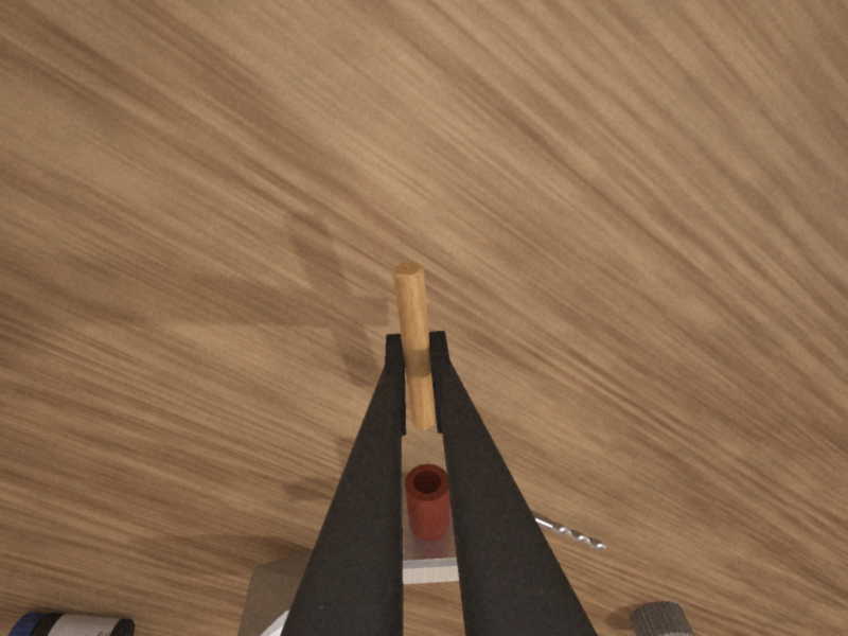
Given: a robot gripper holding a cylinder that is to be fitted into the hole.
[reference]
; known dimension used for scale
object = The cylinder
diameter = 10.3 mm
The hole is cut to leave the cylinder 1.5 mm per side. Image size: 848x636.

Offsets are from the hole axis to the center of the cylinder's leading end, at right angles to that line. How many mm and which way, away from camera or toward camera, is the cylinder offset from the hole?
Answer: 5.1 mm away from the camera.
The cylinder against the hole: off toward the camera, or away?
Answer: away
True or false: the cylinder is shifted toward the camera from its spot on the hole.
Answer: False
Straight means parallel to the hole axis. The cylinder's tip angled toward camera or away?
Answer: away
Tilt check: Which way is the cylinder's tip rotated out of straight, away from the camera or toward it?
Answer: The tip is rotated 9° away from the camera.
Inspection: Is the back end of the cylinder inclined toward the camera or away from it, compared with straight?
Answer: The back end is inclined 9° toward the camera.
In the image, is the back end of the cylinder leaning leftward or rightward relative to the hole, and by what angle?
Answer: Leftward, 2°
